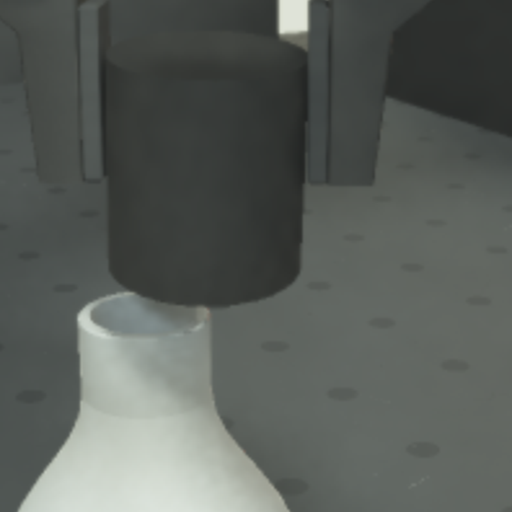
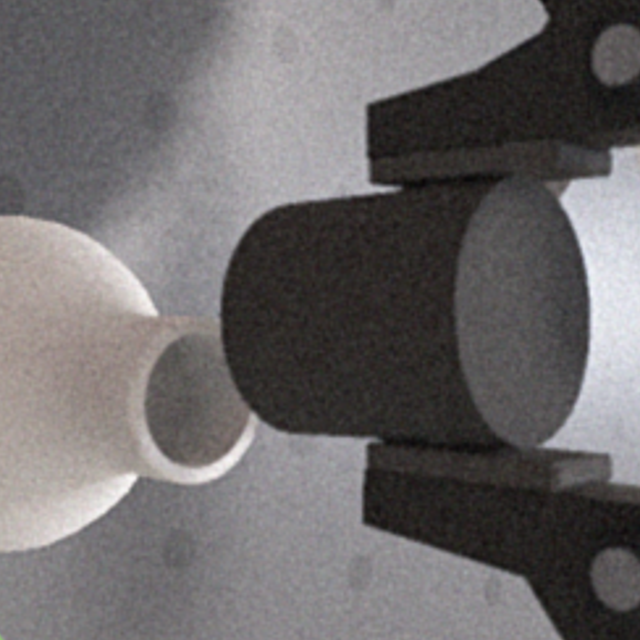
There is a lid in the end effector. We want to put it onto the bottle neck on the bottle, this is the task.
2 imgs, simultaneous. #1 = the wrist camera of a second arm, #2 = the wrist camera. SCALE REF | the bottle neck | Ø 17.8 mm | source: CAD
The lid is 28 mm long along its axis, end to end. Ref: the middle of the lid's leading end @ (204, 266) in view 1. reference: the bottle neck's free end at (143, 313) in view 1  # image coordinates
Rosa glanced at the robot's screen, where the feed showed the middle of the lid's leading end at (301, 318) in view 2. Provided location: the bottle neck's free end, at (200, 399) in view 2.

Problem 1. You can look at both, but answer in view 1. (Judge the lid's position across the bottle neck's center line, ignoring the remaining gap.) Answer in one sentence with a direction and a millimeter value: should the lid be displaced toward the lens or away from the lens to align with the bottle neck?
It should be displaced 7.0 mm away from the lens.
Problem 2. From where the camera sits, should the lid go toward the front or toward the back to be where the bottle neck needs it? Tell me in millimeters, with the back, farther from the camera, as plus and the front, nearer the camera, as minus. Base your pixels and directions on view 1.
+7.0 mm
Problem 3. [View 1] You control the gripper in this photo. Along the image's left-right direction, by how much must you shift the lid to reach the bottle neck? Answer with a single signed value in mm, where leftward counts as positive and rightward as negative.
+8.0 mm
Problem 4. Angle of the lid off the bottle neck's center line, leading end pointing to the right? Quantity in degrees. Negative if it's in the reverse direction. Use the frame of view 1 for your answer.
-1
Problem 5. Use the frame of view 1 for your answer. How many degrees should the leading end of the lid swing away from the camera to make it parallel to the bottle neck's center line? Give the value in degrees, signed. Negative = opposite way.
-4
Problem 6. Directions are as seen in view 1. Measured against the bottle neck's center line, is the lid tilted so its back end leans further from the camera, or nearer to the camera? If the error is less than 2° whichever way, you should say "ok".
Nearer
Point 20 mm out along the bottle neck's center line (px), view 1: (139, 168)
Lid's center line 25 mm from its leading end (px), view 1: (207, 75)
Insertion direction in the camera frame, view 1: [0.00, 0.96, 0.27]
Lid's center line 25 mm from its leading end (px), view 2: (505, 311)
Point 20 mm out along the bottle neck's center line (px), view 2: (335, 412)
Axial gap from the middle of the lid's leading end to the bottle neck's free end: 9.0 mm
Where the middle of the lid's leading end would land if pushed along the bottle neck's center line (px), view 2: (245, 317)
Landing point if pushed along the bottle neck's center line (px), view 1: (205, 331)
